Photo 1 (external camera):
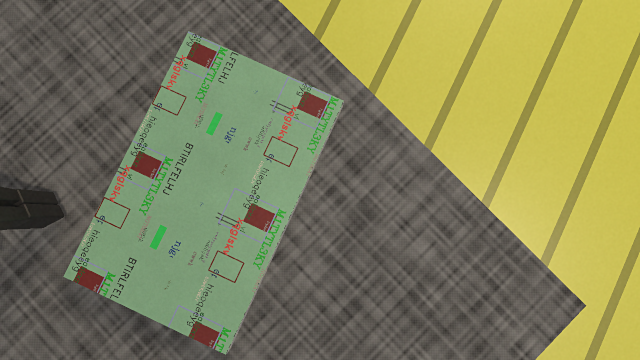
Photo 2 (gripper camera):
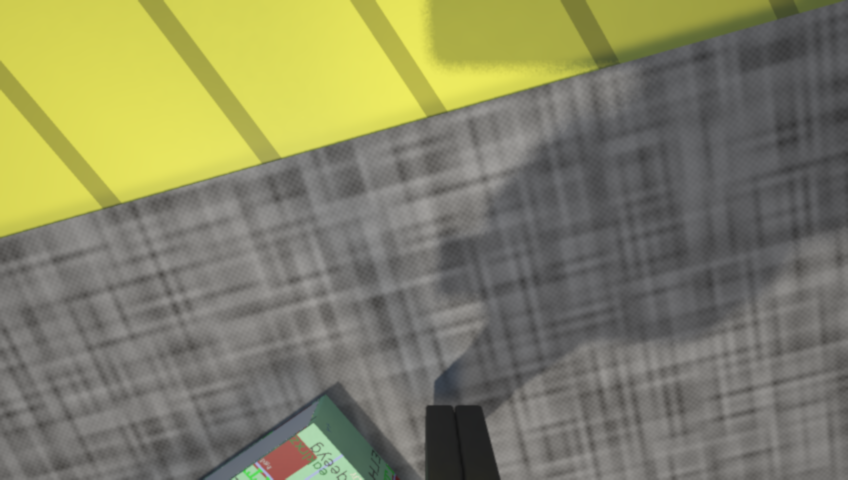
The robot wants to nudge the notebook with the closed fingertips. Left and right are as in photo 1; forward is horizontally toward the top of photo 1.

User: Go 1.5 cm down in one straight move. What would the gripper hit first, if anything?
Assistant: The table
